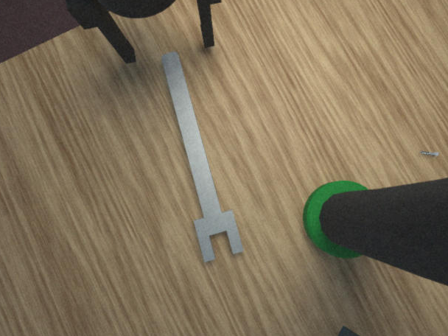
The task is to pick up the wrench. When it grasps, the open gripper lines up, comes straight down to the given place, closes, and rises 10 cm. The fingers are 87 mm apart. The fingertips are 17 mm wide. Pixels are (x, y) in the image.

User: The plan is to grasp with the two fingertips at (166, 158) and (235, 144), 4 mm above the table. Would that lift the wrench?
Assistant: Yes.
